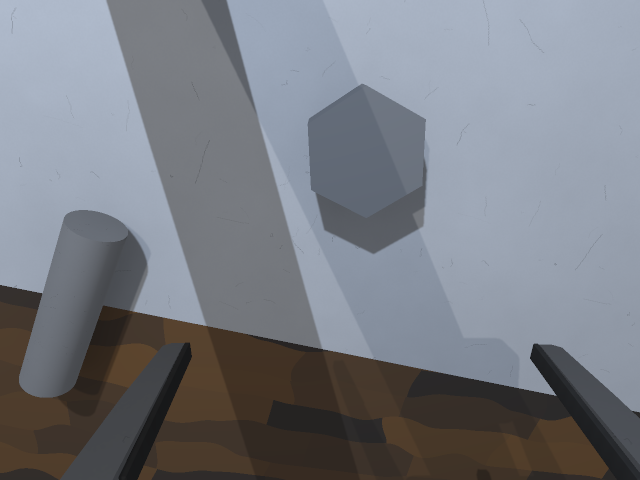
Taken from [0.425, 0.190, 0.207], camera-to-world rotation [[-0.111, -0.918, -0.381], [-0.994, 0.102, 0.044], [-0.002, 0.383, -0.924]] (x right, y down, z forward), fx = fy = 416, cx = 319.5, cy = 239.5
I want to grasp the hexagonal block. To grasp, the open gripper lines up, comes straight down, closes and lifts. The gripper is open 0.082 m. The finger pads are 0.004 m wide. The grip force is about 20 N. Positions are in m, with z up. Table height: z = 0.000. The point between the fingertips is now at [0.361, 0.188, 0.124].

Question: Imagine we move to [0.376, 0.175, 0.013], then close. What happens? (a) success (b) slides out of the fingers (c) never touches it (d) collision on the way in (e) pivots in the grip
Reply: a
